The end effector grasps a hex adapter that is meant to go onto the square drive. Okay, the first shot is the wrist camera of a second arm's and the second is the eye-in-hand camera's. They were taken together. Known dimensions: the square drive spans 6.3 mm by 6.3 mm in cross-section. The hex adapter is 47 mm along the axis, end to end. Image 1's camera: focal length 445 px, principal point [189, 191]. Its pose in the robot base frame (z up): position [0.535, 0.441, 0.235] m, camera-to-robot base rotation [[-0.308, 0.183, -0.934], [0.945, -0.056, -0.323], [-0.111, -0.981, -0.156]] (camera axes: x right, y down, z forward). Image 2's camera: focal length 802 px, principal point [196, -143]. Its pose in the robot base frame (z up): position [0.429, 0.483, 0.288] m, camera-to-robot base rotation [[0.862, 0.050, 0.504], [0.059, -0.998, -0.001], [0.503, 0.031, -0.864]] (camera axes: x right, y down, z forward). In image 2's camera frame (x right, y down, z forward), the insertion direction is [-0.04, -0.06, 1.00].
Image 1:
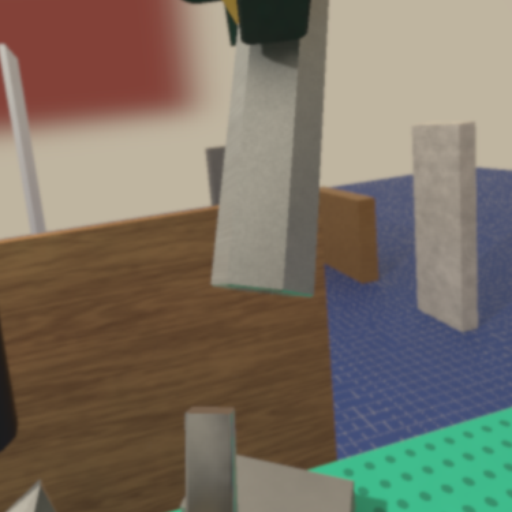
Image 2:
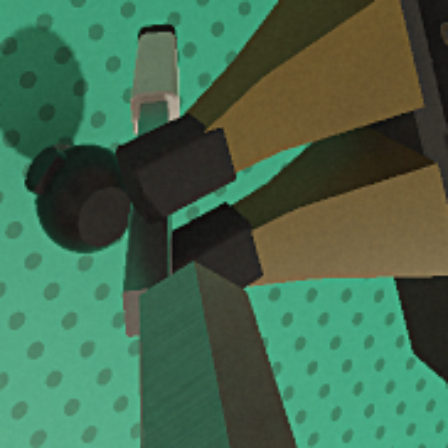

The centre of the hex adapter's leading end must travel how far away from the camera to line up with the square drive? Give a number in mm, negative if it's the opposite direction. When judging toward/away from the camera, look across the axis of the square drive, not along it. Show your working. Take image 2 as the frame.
Image 2: leading end at [193, 324], square drive at [147, 312]
Image 1: leading end at [260, 291], square drive at [210, 410]
Let g be the gap along the axis, d the offset away from image 2's camera, and s the offset to the right in image 2
s ≈ 5.6 mm
In image 2 it looks 1.1 mm out along the axis: 0.55 g + 0.84 d - 0.03 s = 1.1
In image 1 it looks 14.7 mm out along the axis: 0.99 g + 0.03 d - 0.13 s = 14.7
Solving: g = 15.9 mm, d = -8.9 mm
=> 8.9
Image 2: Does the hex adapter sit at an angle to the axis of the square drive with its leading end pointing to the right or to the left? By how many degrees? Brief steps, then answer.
Leading end at [193, 324]
10 mm back along its center line: [201, 373]
If it were straight, that would be at [196, 387]
The difference has a component of 4.7 px to the right
At about 9.86 px/mm, that's 4.7 / 9.86 = 0.5 mm
Its back end leans asin(0.5 / 10) = 3° that way, so its leading end points to the left
=> Left, 3°
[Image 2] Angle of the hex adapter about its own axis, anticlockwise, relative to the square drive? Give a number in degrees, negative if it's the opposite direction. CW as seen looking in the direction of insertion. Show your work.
Across its leading end, its midline runs from [142, 357] to [243, 292]
Matched to the square drive, that would run from [134, 332] to [250, 316]
So it's rolled about 24° anticlockwise
=> 24
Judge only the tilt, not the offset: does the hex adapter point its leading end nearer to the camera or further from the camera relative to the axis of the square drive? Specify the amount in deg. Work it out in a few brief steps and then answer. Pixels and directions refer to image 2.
If it were straight, the hex adapter would be seen about 34° from end-on
It's seen about 26° from end-on
Its back end leans 34 - 26 = 8° nearer to the camera, so its leading end points further from the camera
=> Further, 8°
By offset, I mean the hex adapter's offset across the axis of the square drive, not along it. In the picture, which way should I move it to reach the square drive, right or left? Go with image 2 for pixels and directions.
left
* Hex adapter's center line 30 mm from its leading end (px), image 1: [276, 93]
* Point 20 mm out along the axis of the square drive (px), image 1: [207, 270]
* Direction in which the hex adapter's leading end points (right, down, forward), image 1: [-0.12, 0.96, -0.23]
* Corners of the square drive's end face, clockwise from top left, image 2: [121, 291], [169, 286], [173, 332], [126, 337]
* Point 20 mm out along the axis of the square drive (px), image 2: [143, 427]
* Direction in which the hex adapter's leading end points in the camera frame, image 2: [-0.08, 0.08, 0.99]
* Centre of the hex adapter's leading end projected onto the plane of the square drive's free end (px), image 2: [189, 248]
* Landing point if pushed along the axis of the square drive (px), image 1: [267, 418]
